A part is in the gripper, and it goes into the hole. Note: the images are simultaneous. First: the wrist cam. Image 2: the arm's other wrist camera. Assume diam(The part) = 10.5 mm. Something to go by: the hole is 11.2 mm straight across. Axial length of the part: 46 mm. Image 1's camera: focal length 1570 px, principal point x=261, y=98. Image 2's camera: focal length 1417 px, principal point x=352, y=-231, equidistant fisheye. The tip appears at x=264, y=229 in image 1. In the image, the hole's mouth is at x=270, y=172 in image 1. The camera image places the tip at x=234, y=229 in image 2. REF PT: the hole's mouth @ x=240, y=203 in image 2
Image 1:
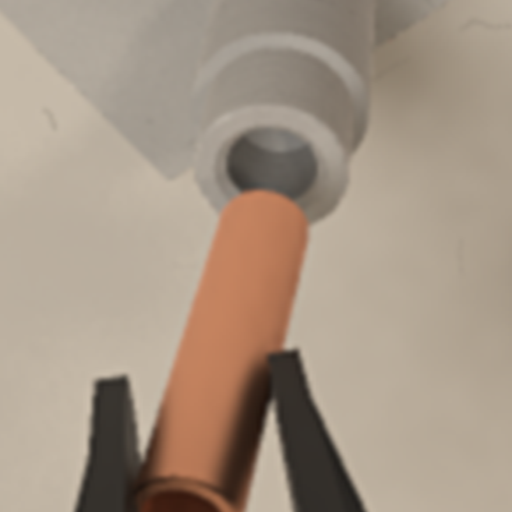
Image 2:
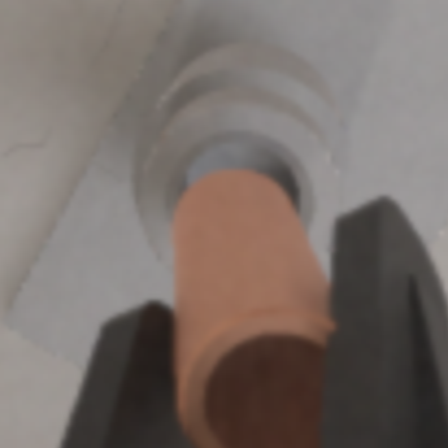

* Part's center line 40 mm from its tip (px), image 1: x=195, y=477
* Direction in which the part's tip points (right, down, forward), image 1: [0.16, -0.51, 0.85]
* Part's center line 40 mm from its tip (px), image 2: x=269, y=371
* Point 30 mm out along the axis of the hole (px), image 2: x=228, y=281
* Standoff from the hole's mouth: 11.3 mm
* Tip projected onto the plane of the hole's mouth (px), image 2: x=238, y=204
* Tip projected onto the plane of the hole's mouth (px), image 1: x=272, y=172
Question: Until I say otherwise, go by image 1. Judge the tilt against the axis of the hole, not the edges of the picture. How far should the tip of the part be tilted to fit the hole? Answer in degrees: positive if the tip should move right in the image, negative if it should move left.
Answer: -4°
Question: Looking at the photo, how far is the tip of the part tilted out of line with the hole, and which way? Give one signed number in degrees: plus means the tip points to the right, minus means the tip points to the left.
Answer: 4°
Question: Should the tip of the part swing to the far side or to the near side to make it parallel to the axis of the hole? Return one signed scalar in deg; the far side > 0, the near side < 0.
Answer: -1
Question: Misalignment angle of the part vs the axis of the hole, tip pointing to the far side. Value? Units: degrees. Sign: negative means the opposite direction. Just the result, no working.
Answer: 1
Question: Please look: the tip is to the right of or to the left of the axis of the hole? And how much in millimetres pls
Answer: Right, 0.2 mm
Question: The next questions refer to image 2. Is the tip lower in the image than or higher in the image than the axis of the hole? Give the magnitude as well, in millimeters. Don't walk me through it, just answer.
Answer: Lower, 0.1 mm
